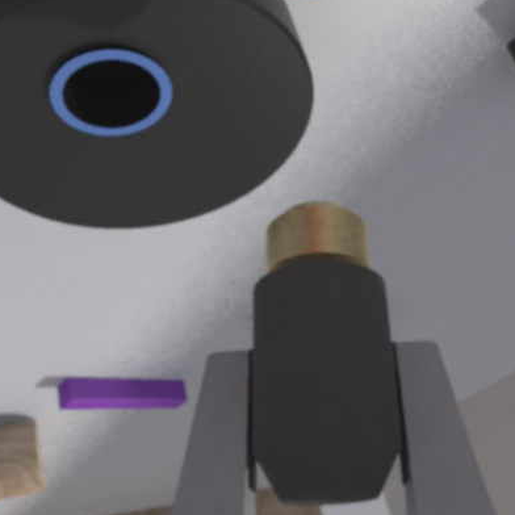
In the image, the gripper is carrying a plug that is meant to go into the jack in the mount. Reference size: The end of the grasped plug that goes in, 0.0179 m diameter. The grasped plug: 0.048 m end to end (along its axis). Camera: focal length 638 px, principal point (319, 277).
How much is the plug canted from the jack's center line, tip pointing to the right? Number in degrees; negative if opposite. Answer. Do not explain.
13

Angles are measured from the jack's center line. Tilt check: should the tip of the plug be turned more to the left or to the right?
left

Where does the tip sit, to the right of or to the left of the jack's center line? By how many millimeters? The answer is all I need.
right, 30.5 mm

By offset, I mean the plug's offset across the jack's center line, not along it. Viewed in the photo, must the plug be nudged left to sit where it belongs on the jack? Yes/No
Yes

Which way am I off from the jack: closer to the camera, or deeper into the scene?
Deeper into the scene.

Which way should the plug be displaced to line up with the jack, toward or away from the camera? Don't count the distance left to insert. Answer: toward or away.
toward

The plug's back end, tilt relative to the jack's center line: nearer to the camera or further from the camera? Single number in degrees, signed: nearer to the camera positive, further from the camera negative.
-1
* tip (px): (316, 220)
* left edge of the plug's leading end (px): (281, 221)
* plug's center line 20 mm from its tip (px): (321, 324)
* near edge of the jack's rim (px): (97, 60)
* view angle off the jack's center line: 46°
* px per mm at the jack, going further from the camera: 4.0
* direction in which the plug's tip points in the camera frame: [-0.04, -0.90, 0.43]
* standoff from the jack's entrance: 35.3 mm
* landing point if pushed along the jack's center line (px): (268, 76)
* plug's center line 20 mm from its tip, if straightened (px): (348, 319)
